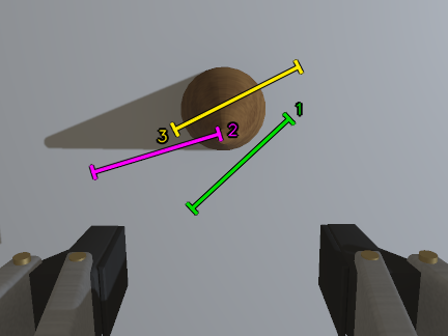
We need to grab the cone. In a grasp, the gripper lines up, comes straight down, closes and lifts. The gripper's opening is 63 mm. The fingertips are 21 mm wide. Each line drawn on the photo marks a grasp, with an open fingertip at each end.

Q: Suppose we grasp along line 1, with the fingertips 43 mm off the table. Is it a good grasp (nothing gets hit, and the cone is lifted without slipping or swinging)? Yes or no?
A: No
